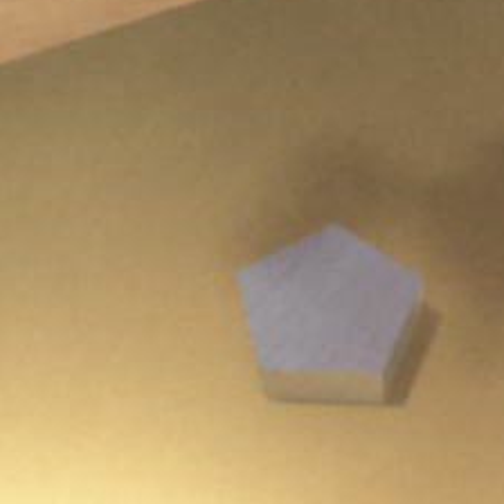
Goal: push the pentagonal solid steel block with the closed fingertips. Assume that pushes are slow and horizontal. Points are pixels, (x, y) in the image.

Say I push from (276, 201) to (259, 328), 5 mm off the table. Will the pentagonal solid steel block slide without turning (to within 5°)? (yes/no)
no
